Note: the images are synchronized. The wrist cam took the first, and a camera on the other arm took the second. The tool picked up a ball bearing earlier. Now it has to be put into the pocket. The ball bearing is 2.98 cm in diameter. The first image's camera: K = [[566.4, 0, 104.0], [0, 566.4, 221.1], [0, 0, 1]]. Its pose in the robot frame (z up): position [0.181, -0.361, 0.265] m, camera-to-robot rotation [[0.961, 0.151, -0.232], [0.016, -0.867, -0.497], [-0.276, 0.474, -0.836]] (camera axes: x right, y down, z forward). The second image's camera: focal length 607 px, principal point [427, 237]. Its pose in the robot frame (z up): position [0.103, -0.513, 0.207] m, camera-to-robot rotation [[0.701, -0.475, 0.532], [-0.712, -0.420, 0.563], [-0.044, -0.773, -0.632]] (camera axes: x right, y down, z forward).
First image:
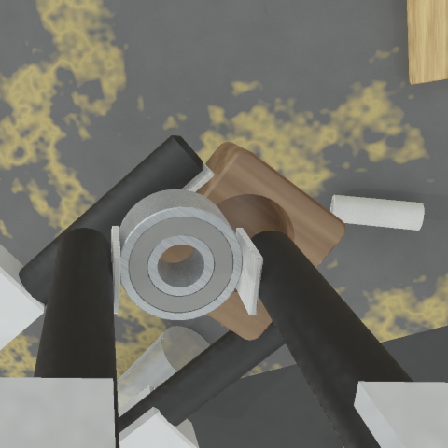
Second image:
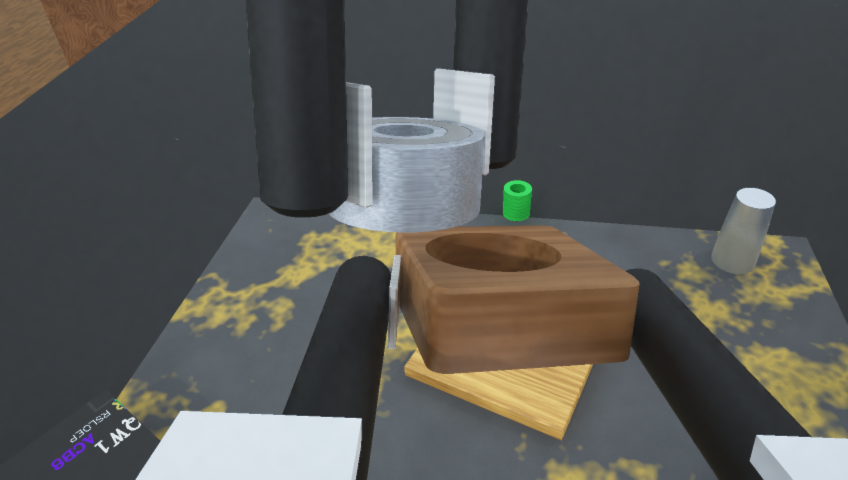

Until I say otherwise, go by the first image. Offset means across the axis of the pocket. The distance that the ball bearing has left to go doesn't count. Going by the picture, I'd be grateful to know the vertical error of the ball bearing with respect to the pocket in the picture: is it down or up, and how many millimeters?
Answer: Up, 5.2 mm
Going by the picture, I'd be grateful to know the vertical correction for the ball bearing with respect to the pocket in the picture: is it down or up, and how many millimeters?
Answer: Down, 5.2 mm
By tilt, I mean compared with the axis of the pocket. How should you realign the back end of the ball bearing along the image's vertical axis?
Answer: Tilt it up
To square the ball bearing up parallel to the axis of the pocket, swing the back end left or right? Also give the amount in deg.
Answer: Right, 4 deg
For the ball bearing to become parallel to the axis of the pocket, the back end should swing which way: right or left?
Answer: Right
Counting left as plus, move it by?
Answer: -23.6 mm
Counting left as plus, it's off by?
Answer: 23.6 mm
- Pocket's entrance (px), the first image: [244, 244]
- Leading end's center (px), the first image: [173, 243]
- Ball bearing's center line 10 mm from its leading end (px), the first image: [178, 258]
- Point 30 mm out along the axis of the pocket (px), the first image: [283, 284]
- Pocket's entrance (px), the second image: [492, 250]
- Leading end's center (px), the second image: [403, 206]
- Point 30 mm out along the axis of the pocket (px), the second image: [502, 113]
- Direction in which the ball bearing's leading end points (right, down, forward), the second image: [-0.03, 0.94, 0.35]
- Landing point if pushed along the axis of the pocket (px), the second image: [401, 266]
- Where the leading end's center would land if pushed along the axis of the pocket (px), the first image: [164, 229]
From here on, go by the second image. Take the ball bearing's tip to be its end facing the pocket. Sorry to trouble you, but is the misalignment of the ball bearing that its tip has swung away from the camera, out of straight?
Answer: Yes
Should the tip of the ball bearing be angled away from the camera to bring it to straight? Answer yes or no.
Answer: no
